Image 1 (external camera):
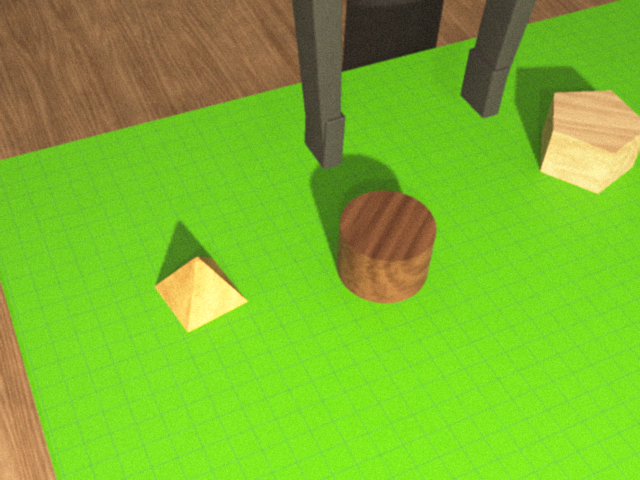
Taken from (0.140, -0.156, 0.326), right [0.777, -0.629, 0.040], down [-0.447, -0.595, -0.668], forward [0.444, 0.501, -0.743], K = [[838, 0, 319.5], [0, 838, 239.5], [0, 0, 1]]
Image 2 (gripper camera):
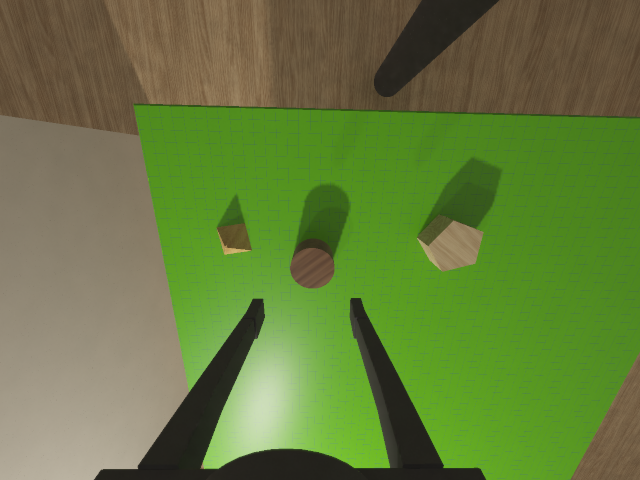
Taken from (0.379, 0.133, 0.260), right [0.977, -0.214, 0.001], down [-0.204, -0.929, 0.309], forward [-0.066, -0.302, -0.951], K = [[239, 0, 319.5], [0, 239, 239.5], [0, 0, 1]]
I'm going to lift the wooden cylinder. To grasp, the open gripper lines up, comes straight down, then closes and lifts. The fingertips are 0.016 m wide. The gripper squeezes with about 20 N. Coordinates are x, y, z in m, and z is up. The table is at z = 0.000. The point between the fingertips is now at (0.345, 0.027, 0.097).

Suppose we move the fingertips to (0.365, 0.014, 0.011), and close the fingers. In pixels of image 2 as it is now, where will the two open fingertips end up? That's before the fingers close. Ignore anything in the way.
(300, 271) and (359, 271)

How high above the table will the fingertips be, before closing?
0.011 m

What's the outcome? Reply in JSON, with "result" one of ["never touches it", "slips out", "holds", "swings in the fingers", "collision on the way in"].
{"result": "collision on the way in"}
